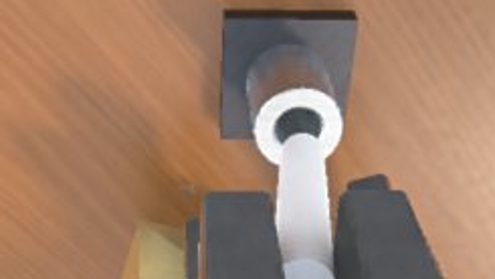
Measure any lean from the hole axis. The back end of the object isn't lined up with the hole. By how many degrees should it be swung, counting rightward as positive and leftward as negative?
+4°
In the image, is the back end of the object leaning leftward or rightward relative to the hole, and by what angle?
Leftward, 4°
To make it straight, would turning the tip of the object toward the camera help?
Yes
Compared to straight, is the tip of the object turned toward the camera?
No
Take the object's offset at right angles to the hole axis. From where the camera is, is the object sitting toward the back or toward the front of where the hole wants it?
front
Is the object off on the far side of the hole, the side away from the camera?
No
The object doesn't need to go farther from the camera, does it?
Yes, it does.
